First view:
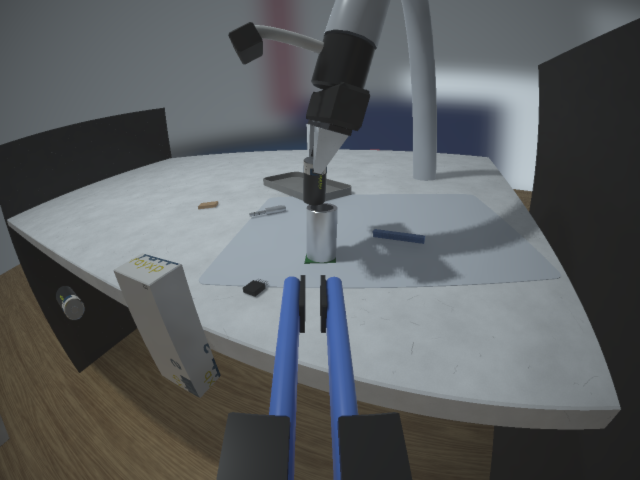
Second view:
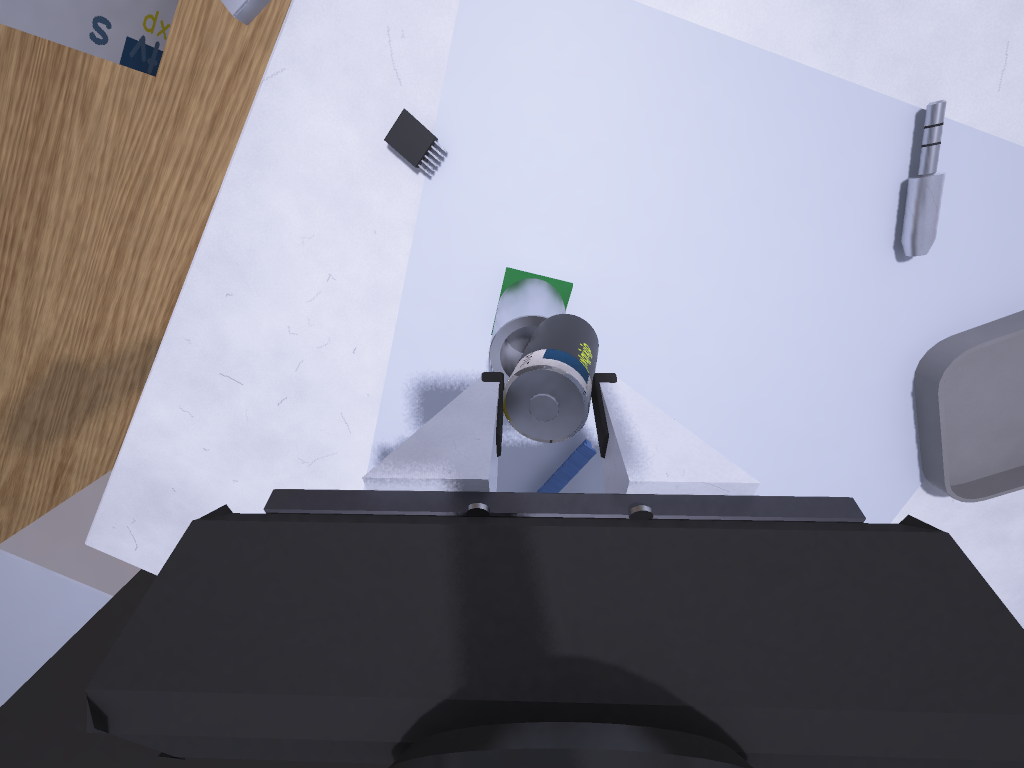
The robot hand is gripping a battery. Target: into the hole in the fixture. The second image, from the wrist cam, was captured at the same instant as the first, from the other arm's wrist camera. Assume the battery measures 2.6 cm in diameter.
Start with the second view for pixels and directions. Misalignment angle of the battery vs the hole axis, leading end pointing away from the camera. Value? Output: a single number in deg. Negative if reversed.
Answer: 2
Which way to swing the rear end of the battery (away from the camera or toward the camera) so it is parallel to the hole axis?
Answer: away
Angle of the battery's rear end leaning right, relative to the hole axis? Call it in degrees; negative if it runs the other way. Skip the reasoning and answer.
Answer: -11
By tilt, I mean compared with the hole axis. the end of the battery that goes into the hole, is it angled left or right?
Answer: right
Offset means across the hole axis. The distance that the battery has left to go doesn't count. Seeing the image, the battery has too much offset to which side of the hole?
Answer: The right
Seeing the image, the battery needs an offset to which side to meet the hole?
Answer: The left
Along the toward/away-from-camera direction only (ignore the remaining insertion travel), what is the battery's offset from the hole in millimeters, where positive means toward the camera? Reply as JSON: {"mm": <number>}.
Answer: {"mm": 5.2}
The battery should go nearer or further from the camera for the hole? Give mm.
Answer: Further, 5.2 mm.
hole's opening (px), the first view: (322, 207)
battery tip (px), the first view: (314, 200)
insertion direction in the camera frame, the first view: [0.00, 0.91, 0.41]
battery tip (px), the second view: (565, 345)
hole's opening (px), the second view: (532, 356)
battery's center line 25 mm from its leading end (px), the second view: (556, 371)
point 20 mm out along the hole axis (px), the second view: (533, 378)
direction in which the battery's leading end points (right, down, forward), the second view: [0.23, -0.43, 0.87]
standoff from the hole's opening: 0.49 cm
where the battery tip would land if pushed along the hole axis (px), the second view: (564, 341)
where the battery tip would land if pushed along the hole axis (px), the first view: (314, 204)
